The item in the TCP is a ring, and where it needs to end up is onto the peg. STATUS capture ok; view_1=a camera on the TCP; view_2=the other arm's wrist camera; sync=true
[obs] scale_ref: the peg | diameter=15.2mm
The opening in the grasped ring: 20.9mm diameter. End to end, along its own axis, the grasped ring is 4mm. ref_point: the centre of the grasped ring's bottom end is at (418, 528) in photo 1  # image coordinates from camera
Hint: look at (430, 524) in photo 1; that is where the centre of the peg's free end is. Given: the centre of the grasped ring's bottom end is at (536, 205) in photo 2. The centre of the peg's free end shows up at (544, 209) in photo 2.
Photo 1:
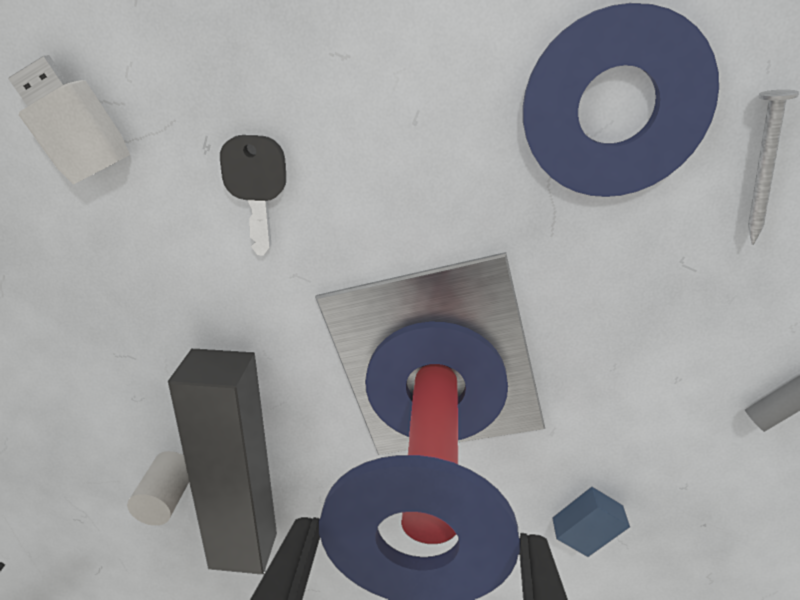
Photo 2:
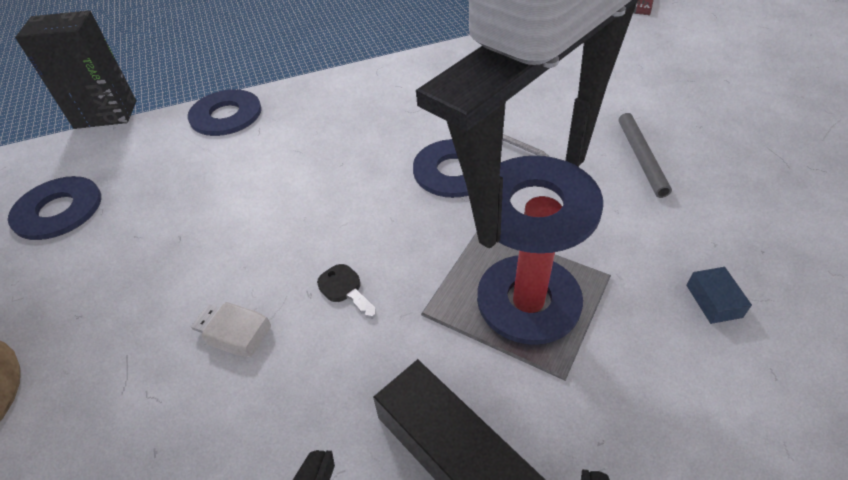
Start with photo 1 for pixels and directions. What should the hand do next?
Move the ring 3 mm to the right. Then push it straight on.
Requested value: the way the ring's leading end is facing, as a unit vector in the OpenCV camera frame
[0.13, -0.46, 0.88]
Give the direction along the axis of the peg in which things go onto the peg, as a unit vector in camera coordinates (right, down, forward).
[0.10, -0.47, 0.88]
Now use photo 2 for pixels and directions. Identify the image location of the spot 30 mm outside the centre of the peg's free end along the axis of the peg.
(553, 149)
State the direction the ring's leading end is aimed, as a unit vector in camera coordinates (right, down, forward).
[0.08, 0.65, 0.75]
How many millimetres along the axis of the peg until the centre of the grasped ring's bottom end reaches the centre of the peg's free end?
3 mm
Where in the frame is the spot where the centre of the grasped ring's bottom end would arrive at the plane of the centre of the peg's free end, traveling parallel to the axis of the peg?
(535, 210)
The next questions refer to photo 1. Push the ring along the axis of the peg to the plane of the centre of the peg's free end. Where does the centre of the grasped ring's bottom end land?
(419, 518)
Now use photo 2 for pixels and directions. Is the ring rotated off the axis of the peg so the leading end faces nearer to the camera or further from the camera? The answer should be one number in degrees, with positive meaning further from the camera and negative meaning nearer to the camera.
1
